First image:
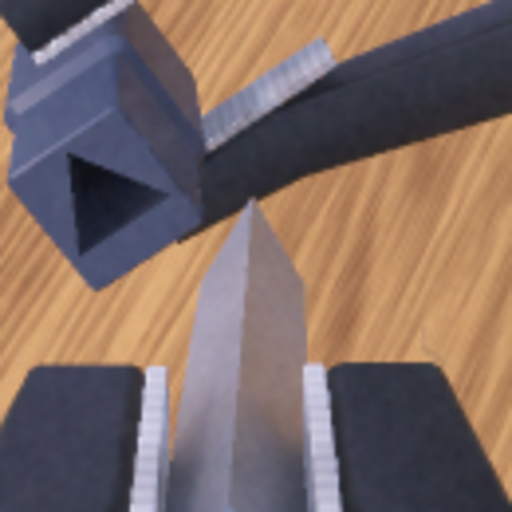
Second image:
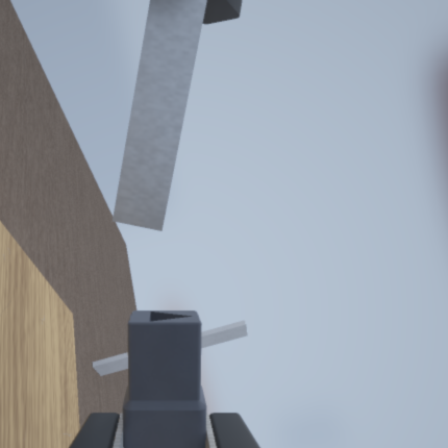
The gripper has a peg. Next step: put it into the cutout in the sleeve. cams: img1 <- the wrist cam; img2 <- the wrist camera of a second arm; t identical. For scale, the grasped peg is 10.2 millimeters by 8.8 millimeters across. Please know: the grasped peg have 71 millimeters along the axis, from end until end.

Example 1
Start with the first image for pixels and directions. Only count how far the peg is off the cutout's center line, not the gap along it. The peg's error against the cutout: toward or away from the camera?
Toward
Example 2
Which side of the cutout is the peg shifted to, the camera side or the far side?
The camera side, 2.2 mm.
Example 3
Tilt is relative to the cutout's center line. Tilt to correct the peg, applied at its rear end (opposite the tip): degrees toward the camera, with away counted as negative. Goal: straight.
-10°
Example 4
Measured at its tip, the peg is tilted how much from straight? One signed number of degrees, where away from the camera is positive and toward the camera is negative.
+10°
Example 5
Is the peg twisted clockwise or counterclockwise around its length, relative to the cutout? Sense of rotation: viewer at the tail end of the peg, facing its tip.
clockwise
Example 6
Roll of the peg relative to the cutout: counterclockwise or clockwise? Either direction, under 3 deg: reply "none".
clockwise
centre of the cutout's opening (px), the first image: [106, 201]
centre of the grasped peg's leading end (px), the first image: [252, 254]
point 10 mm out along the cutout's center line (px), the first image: [106, 240]
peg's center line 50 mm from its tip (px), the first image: [238, 456]
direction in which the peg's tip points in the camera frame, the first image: [0.01, -0.15, 0.99]
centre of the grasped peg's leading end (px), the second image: [139, 226]
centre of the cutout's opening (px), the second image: [164, 316]
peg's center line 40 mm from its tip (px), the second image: [178, 13]
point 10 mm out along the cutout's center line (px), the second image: [164, 275]
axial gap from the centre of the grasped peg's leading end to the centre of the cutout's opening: 21.7 mm
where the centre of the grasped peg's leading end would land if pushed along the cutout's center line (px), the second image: [140, 329]
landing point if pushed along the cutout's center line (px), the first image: [236, 169]
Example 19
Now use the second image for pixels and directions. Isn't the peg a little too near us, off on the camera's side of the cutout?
Yes
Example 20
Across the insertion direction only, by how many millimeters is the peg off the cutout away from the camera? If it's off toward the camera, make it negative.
-13.6 mm
